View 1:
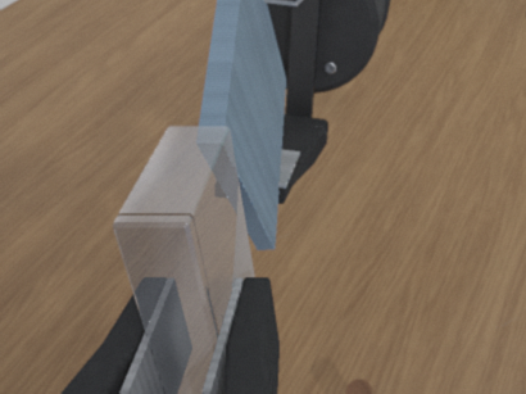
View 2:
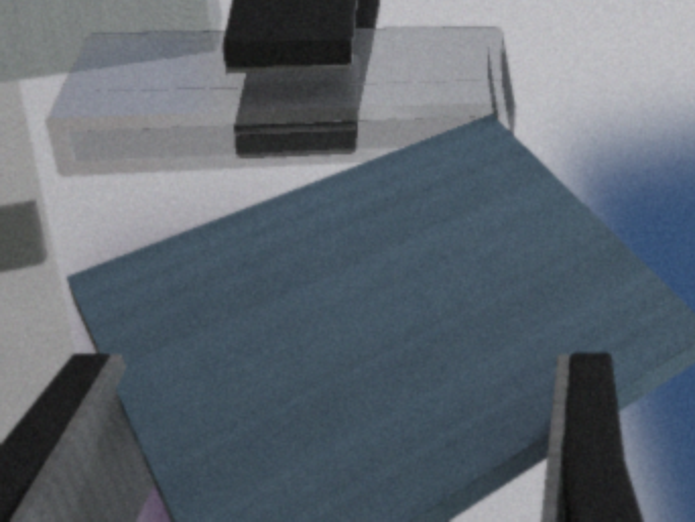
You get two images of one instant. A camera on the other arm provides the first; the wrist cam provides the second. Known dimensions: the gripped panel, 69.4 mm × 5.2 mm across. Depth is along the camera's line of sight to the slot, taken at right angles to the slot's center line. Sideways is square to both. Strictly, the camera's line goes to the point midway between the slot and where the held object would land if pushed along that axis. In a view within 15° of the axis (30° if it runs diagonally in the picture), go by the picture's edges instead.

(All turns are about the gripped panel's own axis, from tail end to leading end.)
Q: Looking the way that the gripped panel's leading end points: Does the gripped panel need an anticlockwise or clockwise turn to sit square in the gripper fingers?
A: anticlockwise

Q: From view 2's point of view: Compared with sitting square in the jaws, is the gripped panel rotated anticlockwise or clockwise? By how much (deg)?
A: clockwise, 9 deg
